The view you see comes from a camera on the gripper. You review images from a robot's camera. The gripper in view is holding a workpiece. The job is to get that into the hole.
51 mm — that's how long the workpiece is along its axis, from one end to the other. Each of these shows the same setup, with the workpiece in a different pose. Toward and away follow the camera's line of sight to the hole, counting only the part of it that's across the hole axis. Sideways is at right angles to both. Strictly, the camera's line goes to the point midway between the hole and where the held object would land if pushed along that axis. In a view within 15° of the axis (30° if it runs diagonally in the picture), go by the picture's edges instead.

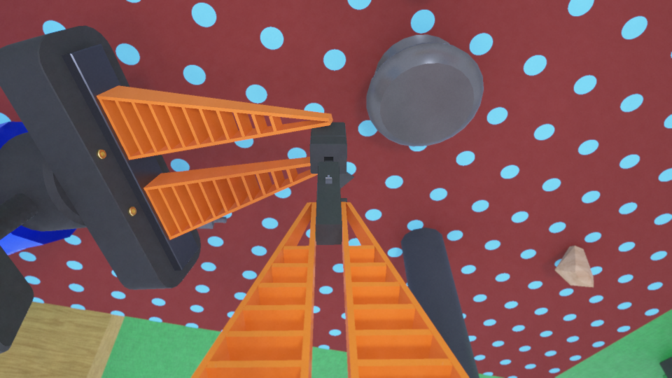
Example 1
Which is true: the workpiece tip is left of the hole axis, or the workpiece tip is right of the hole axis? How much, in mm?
0.0 mm
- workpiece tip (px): (328, 162)
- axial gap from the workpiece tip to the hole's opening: 3.0 mm

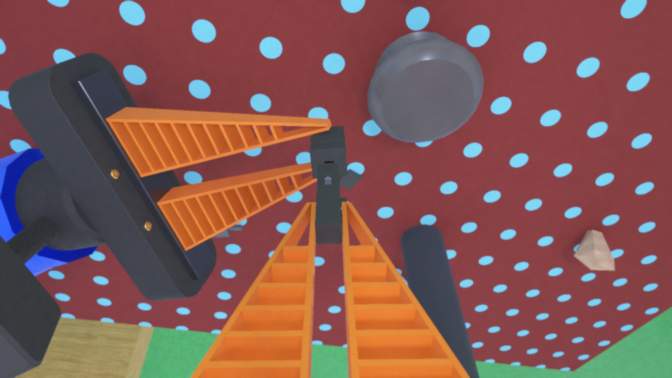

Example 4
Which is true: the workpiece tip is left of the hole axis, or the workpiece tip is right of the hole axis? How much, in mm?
0.1 mm left
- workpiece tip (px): (328, 165)
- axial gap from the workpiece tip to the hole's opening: 6.9 mm

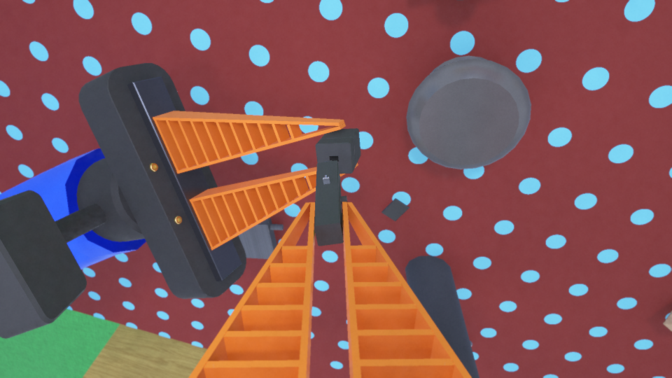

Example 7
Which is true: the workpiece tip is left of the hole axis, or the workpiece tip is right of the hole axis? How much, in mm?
0.6 mm left
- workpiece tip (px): (328, 162)
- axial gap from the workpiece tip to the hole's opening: 8.8 mm

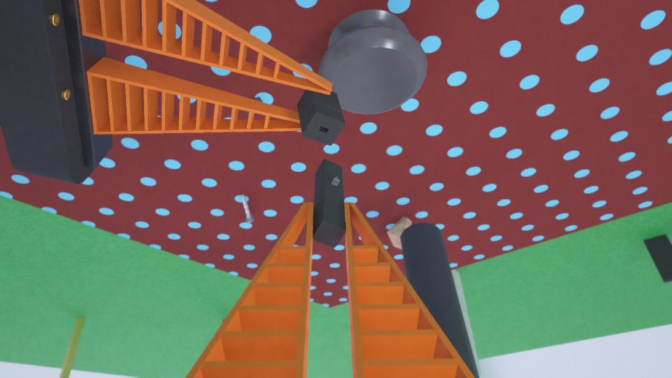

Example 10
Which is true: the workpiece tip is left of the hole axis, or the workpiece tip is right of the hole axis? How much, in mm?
1.1 mm left
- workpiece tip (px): (328, 162)
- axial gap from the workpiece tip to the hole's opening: 20.9 mm

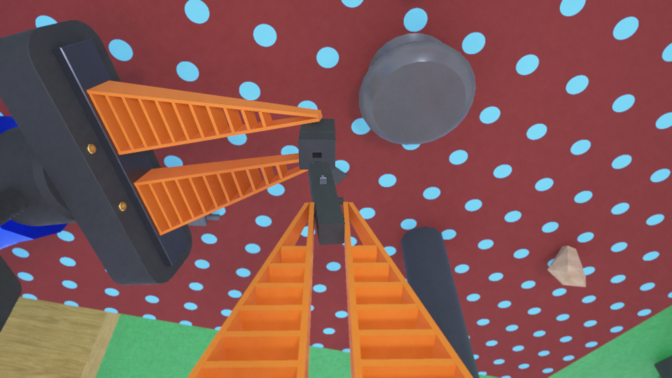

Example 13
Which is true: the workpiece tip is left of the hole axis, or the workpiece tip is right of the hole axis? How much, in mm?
0.2 mm right
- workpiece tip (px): (317, 163)
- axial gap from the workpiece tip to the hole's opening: 4.8 mm

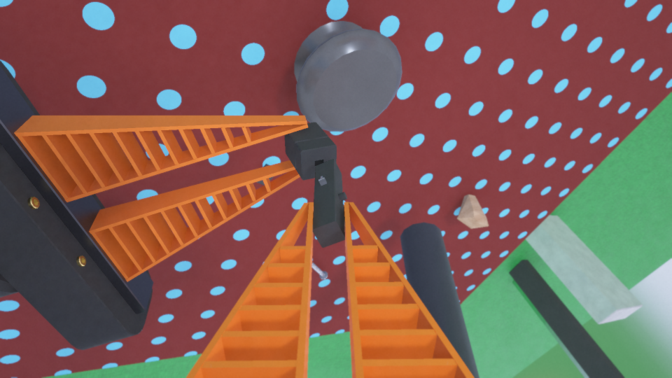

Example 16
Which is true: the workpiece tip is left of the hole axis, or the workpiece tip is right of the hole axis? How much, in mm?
3.2 mm right
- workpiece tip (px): (328, 162)
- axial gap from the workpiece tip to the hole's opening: 0.9 mm

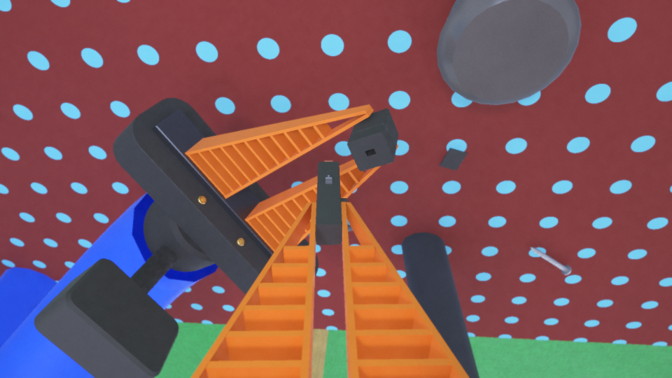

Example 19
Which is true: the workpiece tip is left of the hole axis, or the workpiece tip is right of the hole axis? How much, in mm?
15.3 mm left
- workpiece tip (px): (328, 162)
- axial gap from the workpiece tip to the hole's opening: 0.5 mm

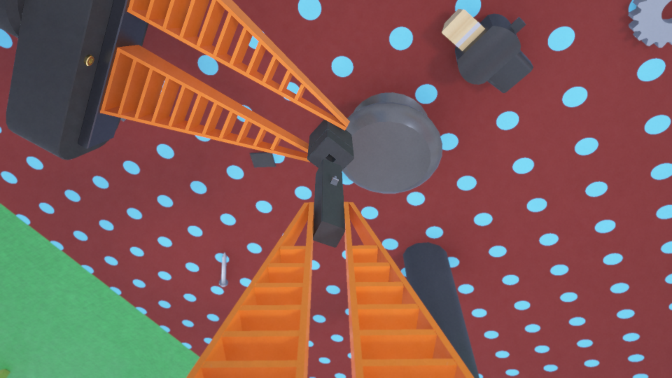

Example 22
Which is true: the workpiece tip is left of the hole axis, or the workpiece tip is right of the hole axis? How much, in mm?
0.9 mm left
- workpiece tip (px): (328, 162)
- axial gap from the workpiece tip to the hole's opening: 6.0 mm
